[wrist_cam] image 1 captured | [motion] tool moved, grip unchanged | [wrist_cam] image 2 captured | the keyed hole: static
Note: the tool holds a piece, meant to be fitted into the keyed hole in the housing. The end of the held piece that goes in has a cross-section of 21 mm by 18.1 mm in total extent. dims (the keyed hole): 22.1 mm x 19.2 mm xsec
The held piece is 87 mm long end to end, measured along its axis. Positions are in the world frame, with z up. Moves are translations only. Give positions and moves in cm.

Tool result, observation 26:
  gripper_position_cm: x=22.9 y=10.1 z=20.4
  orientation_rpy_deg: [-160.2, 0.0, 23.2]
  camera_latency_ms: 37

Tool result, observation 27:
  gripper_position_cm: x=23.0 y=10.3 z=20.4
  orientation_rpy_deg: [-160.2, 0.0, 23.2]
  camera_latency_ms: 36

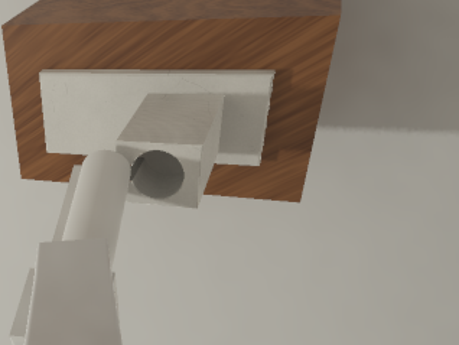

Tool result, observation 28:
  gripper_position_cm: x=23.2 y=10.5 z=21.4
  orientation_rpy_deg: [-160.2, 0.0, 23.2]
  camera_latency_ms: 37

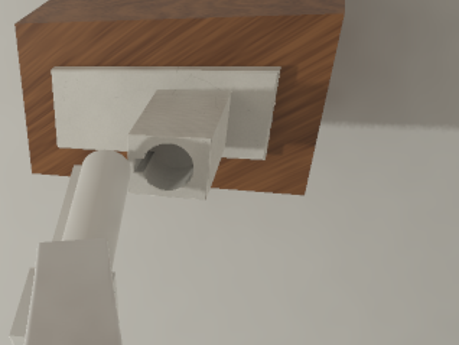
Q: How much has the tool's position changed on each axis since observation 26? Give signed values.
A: x=0.3 y=0.4 z=1.0

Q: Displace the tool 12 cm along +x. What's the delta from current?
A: x=12.0 y=0.0 z=0.0
